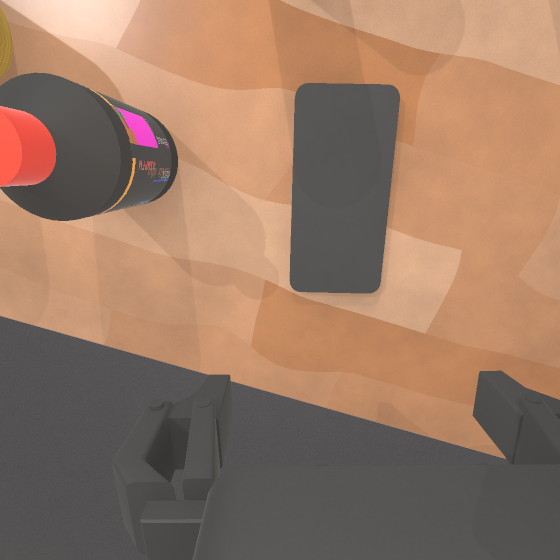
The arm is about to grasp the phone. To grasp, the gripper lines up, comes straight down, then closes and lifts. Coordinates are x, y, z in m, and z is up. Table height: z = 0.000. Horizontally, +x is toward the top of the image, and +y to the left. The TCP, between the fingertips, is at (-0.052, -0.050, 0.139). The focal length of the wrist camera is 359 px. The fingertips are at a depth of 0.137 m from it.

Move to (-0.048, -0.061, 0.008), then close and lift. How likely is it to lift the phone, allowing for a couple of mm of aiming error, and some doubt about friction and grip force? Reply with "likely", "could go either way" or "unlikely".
could go either way

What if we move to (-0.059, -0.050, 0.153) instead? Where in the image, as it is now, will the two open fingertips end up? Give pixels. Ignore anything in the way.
(226, 437) and (492, 434)

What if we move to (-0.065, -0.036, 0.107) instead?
(214, 380) and (408, 377)

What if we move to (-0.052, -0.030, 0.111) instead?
(197, 359) and (399, 356)

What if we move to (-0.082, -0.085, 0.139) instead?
(320, 462) and (551, 460)

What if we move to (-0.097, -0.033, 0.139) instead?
(194, 488) and (416, 486)

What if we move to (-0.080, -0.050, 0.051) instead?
(253, 352) and (398, 349)

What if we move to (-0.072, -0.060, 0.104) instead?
(263, 388) and (453, 386)
